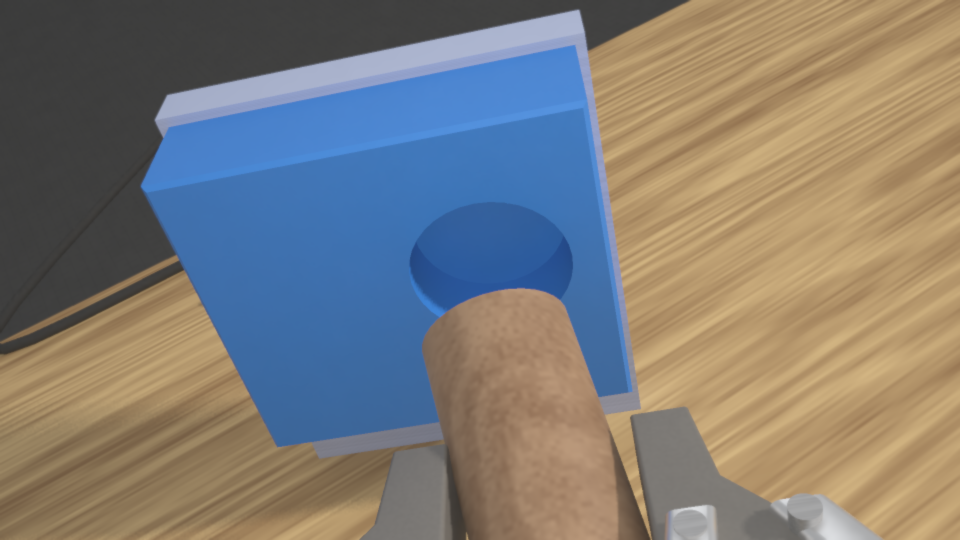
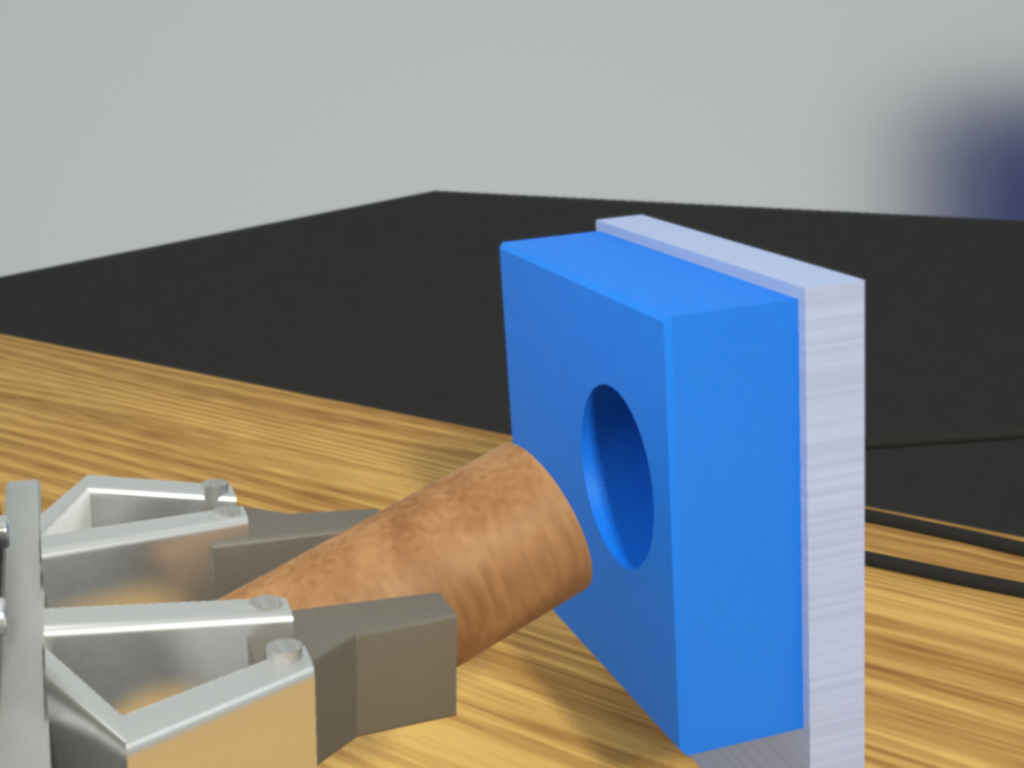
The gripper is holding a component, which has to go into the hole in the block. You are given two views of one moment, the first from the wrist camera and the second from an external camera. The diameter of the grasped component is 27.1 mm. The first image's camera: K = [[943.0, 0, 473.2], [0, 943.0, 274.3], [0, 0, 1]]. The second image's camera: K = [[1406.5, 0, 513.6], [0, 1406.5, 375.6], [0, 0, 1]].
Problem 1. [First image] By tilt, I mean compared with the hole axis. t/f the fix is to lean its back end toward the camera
true
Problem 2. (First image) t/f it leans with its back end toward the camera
false
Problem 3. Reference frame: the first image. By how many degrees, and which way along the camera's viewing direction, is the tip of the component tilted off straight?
14.3° toward the camera
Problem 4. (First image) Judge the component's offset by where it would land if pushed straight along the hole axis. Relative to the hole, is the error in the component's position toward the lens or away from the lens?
Away from the lens
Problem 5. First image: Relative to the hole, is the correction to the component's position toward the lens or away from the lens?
Toward the lens
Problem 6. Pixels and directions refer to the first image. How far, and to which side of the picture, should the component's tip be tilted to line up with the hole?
12.3° to the right
